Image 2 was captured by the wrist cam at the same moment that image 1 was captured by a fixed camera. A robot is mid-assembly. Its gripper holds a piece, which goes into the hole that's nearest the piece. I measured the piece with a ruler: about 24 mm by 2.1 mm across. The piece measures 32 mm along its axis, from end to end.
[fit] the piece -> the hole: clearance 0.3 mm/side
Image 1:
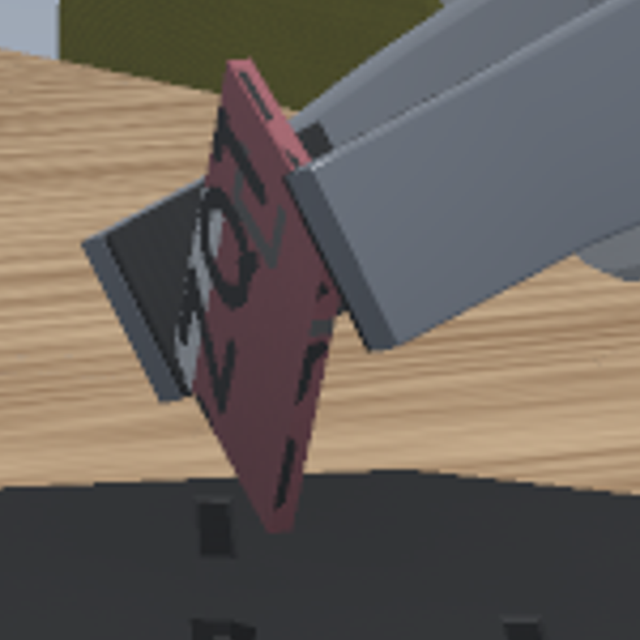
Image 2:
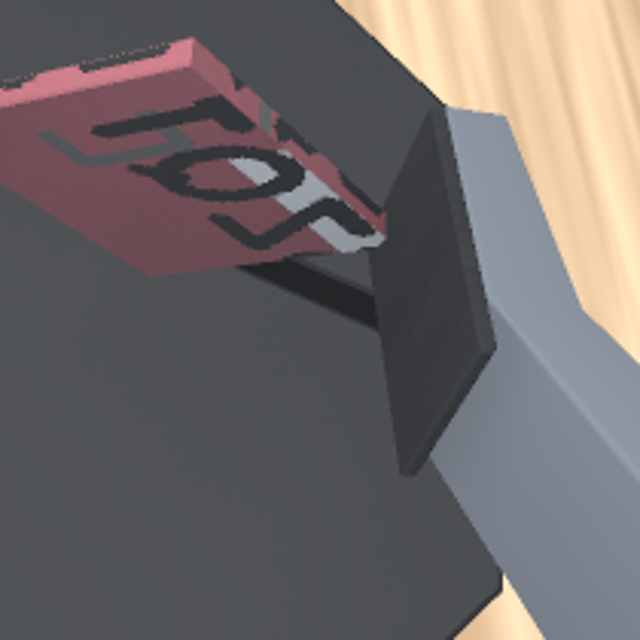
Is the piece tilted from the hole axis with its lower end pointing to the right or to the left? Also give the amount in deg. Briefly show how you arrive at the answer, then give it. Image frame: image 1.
Lower end at (230, 444)
30 mm back along its center line: (285, 162)
If it were straight, that would be at (245, 95)
The difference has a component of 42.4 px to the right
At about 12.13 px/mm, that's 42.4 / 12.13 = 3.5 mm
Its rear end leans asin(3.5 / 30) = 7° that way, so its lower end points to the left
Answer: left, 7°
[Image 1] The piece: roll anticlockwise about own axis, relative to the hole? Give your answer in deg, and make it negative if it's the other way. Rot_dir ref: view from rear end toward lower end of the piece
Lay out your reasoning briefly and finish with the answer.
Across its lower end, its midline runs from (219, 445) to (242, 442)
Matched to the hole, that would run from (218, 442) to (242, 445)
So it's rolled about 22° anticlockwise
Answer: 22
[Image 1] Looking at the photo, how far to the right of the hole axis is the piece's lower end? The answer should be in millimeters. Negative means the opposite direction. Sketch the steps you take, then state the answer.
Lower end at (230, 444), hole at (215, 526)
Gap along the axis ≈ 7.3 mm
Pushed straight in, it lands at (226, 527)
Its miss has a component of 11.6 px to the right
Scale that way ≈ 11.75 px/mm
Offset = 11.6 / 11.75 = 1.0 mm
Answer: 1.0
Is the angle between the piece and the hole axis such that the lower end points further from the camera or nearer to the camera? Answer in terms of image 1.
further
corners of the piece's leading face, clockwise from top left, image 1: (171, 358), (194, 355), (291, 532), (267, 535)
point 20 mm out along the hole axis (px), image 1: (225, 296)
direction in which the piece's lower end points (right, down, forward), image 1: [-0.06, 0.75, 0.66]
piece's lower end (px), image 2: (268, 251)
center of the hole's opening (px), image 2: (274, 266)
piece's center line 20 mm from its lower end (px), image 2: (139, 156)
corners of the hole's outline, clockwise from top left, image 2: (161, 200), (404, 308), (393, 334), (148, 225)
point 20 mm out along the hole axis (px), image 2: (271, 191)
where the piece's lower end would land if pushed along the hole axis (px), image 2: (269, 275)
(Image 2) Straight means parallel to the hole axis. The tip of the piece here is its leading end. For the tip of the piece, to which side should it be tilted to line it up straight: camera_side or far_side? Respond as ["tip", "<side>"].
["tip", "far_side"]
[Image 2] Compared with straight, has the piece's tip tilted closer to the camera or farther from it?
Closer to the camera.
